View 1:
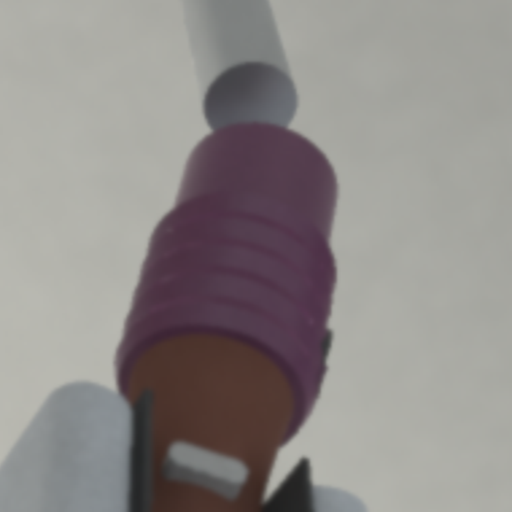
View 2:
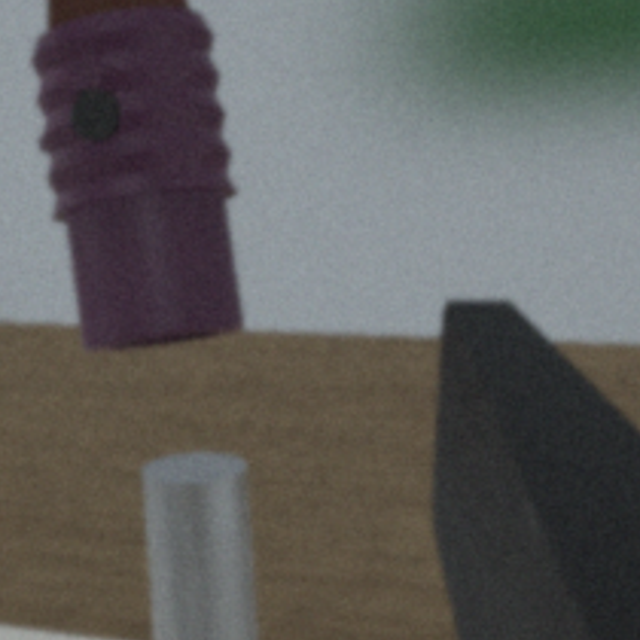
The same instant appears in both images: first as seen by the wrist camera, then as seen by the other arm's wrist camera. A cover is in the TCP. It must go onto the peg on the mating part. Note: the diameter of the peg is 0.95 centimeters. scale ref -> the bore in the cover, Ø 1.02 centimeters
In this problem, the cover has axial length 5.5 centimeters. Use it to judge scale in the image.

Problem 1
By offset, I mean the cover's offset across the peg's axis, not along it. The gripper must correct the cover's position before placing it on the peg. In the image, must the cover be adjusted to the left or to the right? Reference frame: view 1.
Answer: To the right

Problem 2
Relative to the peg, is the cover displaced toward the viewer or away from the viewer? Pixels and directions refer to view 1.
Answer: Away from the viewer

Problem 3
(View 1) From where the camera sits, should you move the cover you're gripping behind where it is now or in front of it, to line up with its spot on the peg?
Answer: In front

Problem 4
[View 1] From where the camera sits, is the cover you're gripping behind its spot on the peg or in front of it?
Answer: Behind

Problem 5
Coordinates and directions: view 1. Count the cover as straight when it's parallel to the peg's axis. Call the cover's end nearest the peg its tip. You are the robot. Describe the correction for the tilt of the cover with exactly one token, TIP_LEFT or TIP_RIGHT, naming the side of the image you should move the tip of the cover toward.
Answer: TIP_LEFT

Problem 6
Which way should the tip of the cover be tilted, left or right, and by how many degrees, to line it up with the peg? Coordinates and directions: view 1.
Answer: Left, 16 degrees

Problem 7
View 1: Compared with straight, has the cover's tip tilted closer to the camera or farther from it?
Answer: Closer to the camera.
